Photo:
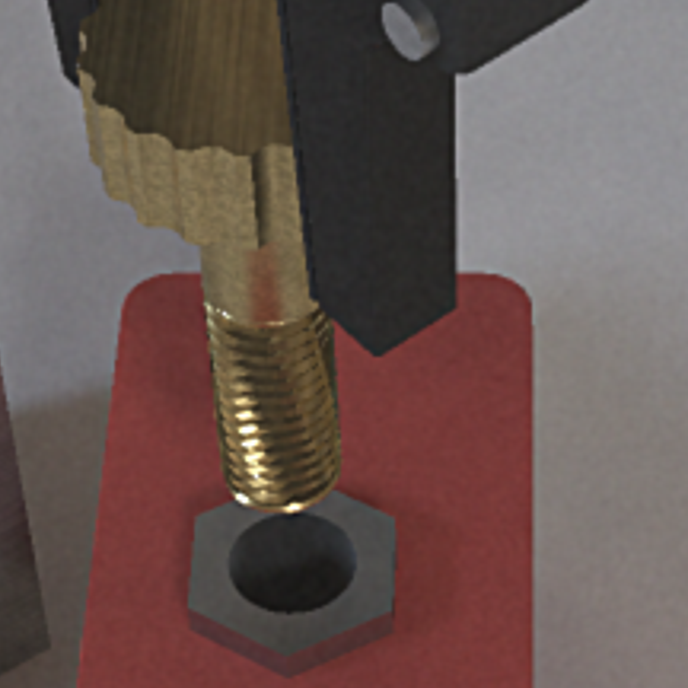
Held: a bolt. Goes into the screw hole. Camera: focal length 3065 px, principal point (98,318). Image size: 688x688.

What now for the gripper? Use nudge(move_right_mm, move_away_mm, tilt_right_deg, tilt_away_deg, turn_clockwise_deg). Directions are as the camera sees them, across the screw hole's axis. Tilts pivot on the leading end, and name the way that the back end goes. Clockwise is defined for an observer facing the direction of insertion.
nudge(0.3, 0.1, 0, 0, 0)
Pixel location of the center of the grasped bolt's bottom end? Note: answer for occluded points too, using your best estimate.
(281,470)
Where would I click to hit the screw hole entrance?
(292,562)
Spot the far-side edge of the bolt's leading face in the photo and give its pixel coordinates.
(278,426)
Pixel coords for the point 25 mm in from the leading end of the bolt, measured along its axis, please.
(267,294)
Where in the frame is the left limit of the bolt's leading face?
(223,474)
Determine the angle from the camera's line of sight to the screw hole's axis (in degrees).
39°
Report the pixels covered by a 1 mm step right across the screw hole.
9.9
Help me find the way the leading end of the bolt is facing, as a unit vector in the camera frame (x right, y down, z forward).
[0.10, 0.68, 0.73]
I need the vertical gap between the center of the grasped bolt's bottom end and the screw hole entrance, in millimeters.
15 mm
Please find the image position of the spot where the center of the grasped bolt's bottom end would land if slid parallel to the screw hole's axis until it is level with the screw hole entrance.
(289,563)
